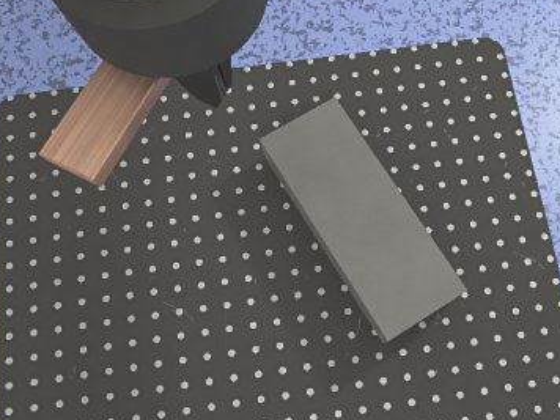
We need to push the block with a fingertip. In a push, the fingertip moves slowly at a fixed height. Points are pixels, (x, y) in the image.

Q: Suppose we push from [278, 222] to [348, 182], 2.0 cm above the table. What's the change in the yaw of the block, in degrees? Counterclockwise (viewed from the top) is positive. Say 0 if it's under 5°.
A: -28

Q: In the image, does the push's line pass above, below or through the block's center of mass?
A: Above it

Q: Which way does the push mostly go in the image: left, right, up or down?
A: right
